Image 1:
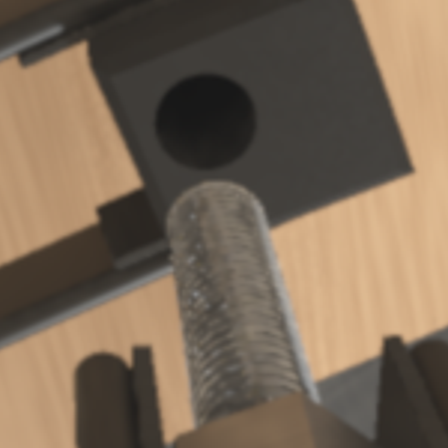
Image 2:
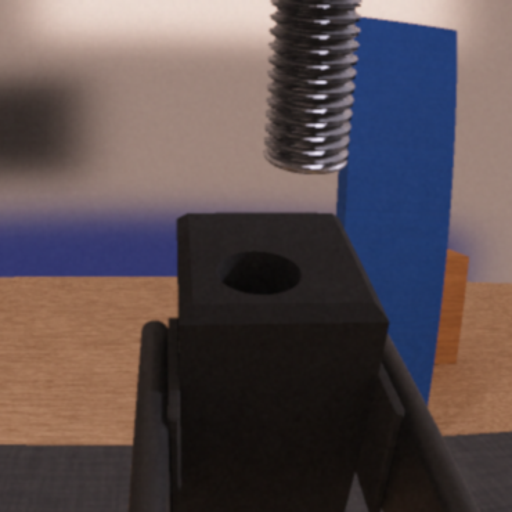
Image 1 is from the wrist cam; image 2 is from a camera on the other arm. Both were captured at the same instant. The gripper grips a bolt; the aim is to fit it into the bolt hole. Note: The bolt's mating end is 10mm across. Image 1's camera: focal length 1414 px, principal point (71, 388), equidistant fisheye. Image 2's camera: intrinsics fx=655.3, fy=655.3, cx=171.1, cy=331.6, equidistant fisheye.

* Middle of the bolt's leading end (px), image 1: (216, 225)
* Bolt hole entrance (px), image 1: (206, 122)
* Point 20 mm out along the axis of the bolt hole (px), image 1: (227, 192)
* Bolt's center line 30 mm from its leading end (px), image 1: (249, 381)
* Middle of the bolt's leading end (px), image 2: (305, 159)
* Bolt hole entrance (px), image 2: (258, 271)
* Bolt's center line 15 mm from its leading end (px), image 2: (314, 31)
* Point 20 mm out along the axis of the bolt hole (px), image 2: (266, 123)
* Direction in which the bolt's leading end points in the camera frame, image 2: [0.01, 0.80, 0.60]
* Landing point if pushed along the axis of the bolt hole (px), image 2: (294, 281)
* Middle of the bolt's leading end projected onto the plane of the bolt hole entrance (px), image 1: (199, 164)
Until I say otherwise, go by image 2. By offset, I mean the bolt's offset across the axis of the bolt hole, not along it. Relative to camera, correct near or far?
Far
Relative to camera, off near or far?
Near
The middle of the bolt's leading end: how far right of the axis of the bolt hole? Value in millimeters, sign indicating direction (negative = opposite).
5
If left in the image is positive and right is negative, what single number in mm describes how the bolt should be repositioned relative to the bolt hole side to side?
+5 mm
